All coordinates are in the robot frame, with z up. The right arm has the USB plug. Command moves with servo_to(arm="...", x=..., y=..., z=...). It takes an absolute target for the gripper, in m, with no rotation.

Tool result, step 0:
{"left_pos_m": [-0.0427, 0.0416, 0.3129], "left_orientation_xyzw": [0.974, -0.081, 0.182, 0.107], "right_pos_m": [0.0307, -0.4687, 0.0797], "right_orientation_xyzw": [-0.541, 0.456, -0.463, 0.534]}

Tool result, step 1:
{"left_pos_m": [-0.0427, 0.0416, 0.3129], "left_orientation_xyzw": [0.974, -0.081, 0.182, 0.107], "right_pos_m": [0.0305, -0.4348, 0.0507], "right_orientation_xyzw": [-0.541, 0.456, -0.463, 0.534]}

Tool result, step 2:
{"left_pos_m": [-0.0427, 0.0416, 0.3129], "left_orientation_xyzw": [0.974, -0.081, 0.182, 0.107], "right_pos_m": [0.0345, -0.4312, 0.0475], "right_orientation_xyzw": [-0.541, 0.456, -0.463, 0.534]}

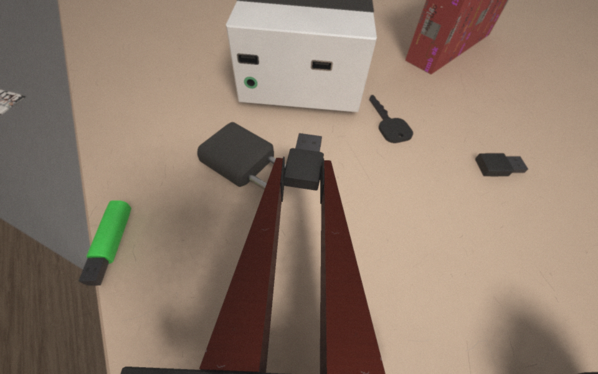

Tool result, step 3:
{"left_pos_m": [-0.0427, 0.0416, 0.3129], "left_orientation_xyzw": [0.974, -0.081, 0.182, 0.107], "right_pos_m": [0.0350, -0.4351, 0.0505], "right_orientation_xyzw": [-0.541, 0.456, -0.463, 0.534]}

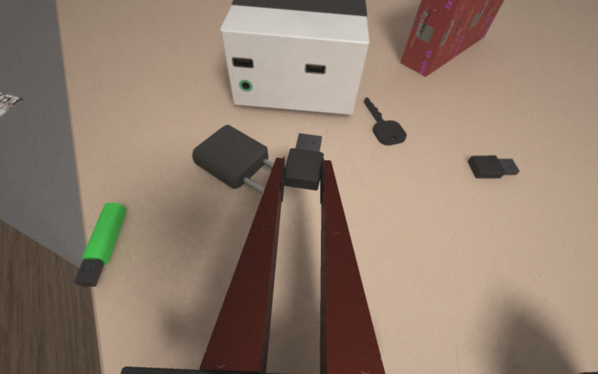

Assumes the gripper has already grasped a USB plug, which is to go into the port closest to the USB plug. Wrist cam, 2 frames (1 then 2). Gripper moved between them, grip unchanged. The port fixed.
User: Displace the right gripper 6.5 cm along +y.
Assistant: servo_to(arm="right", x=0.0350, y=-0.3701, z=0.0505)
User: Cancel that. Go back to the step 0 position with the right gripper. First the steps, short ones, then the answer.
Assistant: Now at [0.0350, -0.4351, 0.0505]
Move by [-0.0043, -0.0336, 0.0292]
x: 0.0350 - 0.0043 = 0.0307
y: -0.4351 - 0.0336 = -0.4687
z: 0.0505 + 0.0292 = 0.0797
So: servo_to(arm="right", x=0.0307, y=-0.4687, z=0.0797)
